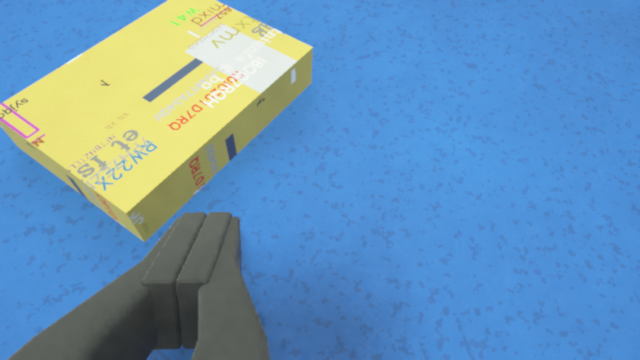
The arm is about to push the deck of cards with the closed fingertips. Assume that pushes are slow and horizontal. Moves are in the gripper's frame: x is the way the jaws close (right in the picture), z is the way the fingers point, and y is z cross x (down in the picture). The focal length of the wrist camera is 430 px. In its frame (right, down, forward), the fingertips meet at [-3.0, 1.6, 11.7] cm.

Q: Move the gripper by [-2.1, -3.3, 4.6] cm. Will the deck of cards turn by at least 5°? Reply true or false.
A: true

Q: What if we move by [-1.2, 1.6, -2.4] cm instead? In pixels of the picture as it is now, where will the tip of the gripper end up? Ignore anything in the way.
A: [140, 351]
